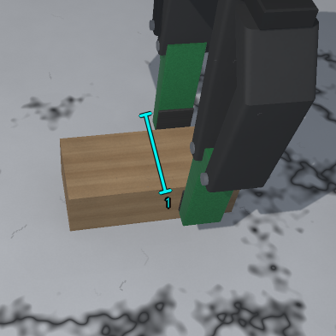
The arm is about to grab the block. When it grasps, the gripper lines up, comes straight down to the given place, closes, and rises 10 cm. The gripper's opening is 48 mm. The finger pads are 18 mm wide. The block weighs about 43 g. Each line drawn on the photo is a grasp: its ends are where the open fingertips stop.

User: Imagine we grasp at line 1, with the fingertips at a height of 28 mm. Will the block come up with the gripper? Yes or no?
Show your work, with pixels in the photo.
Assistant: Open fingertips: (145, 114) and (165, 191)
Way in: clear.
Between the pads: nothing. They close 4 mm short of it.
Answer: No
